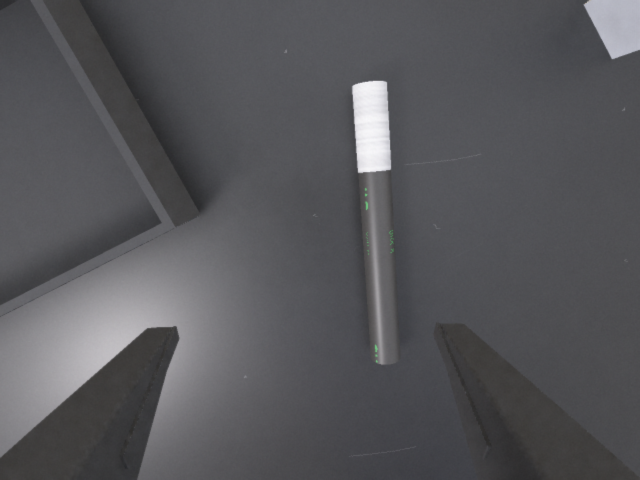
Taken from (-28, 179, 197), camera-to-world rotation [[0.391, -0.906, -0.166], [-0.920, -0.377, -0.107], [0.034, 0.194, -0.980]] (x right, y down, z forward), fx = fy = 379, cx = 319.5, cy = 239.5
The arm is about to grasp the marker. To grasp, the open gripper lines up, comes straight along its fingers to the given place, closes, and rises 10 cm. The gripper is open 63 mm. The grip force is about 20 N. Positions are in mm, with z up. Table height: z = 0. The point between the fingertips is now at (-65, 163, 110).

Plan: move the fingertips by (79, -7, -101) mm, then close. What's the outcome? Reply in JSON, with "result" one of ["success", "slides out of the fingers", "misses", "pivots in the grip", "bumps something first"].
{"result": "success"}

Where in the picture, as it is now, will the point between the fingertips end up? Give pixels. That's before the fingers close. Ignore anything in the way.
(384, 100)
